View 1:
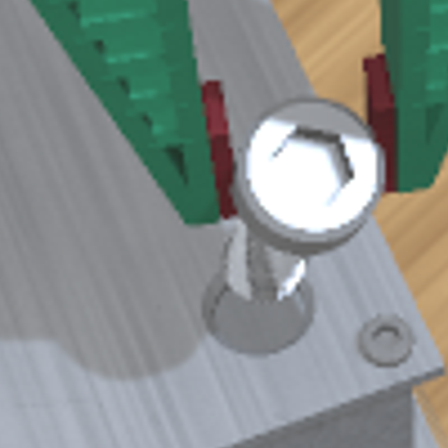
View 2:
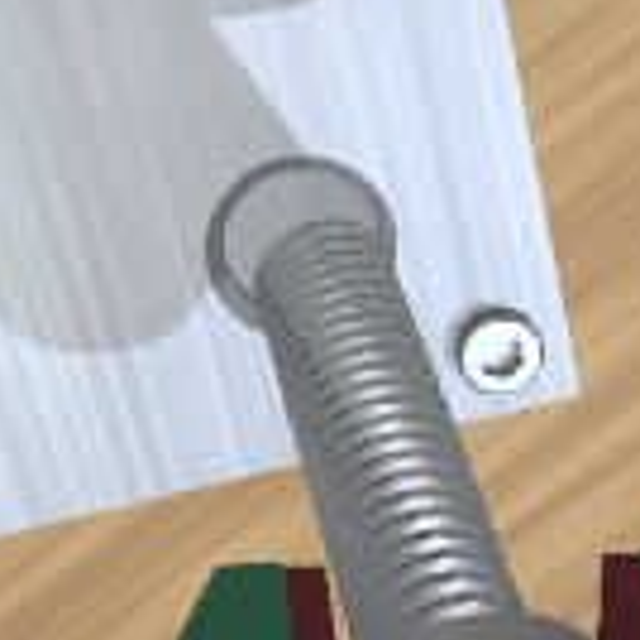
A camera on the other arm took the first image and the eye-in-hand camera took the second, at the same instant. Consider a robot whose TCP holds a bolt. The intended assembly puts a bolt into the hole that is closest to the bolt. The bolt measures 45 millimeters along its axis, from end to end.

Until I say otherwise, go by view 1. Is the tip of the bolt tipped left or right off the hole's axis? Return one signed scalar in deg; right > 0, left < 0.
-8

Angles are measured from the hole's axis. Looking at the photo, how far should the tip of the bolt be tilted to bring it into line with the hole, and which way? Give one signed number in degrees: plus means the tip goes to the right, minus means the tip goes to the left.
8°

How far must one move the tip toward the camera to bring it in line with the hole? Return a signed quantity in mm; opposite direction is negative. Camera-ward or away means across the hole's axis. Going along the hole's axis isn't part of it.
1

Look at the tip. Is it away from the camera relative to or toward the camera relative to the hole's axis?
Away

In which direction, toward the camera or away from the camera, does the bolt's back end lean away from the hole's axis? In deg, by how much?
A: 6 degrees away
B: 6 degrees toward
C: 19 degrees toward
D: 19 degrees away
C

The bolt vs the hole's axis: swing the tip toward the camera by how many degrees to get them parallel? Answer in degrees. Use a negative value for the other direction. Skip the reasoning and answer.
19
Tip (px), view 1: (260, 264)
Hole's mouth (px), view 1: (258, 305)
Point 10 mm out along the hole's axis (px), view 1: (253, 264)
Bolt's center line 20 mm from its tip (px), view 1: (281, 225)
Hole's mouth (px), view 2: (301, 250)
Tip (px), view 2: (320, 273)
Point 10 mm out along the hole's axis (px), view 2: (309, 294)
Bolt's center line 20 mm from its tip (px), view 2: (387, 473)
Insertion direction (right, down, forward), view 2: [-0.02, -0.36, 0.93]
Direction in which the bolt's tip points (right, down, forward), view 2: [-0.17, -0.63, 0.76]
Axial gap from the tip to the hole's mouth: 8 mm
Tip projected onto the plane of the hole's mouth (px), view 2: (313, 237)
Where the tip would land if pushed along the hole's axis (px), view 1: (265, 298)

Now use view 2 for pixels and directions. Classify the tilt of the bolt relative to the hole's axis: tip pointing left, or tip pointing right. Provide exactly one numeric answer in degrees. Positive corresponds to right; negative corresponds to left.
-5

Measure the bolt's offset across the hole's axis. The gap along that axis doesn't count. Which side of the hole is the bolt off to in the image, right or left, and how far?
Right, 1 mm

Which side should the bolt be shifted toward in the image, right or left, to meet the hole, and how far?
Left, 1 mm
